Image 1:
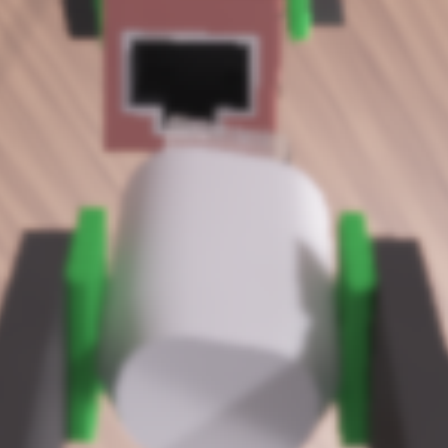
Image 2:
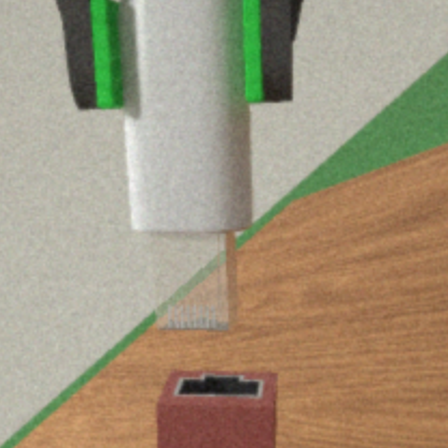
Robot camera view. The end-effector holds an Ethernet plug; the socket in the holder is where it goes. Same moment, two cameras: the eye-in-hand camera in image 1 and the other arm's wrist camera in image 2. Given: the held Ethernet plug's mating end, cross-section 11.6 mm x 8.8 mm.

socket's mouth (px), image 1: (189, 74)
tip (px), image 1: (223, 157)
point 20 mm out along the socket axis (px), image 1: (175, 134)
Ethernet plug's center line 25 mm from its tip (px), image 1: (221, 260)
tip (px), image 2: (198, 326)
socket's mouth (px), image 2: (219, 387)
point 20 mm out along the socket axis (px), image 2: (218, 259)
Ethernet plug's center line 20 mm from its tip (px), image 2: (191, 195)
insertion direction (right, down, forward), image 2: [0.00, 0.92, 0.40]
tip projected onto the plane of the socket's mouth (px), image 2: (198, 375)
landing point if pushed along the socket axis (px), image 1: (227, 132)

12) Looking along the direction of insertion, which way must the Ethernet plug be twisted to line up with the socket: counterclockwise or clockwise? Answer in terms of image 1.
counterclockwise

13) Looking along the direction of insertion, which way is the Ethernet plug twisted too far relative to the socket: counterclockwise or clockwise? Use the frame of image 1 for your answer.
clockwise

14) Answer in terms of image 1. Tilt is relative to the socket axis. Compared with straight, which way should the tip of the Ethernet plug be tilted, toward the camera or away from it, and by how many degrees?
Away from the camera, 2.0°

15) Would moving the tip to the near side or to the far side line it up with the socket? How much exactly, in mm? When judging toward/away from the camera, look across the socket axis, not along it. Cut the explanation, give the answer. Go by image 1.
5.1 mm to the near side

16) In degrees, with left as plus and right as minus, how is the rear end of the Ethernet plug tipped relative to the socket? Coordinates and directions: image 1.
-2.7°
